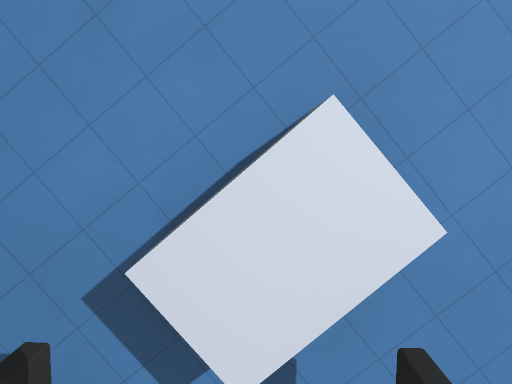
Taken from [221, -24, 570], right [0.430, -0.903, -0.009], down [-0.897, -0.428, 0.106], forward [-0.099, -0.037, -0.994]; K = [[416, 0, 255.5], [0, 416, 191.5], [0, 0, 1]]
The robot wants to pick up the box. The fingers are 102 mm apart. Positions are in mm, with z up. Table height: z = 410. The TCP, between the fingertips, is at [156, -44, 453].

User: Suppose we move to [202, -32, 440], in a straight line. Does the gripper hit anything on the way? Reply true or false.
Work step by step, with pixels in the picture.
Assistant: Path of the gripper's tip: [223, 376] to [254, 214]
Height above the table: 43 mm to 30 mm
After 27 mm, a finger hits the box at [412, 259].
Answer: true

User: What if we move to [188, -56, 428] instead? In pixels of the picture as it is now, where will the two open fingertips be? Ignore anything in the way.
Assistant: [155, 272] and [446, 277]
